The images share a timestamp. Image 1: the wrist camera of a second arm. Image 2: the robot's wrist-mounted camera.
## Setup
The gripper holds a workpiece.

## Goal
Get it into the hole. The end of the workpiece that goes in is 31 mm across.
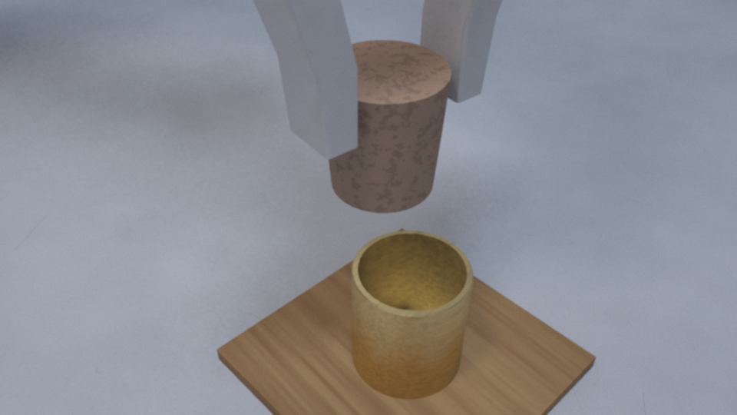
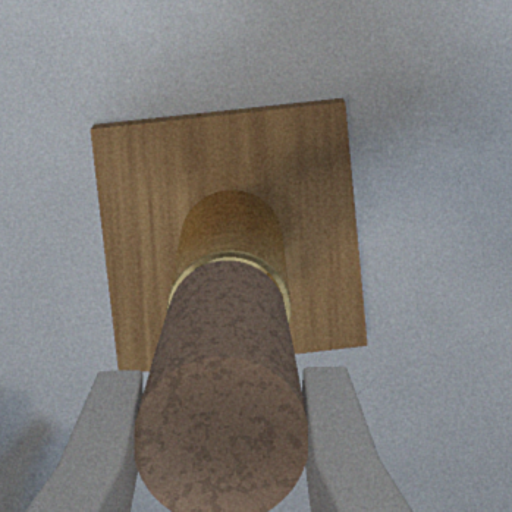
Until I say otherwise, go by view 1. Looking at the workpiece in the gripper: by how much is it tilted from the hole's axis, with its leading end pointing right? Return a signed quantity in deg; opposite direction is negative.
0
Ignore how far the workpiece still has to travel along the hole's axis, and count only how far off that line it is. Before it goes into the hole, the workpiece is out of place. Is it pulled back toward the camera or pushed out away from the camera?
Pushed out
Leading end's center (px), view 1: (382, 180)
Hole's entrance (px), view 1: (412, 269)
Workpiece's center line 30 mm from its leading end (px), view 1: (384, 85)
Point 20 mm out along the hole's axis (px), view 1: (416, 217)
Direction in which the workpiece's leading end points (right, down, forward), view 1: [-0.01, 0.77, 0.64]
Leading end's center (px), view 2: (227, 317)
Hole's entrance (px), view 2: (229, 311)
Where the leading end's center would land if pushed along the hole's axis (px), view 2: (229, 261)
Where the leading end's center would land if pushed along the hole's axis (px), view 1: (380, 242)
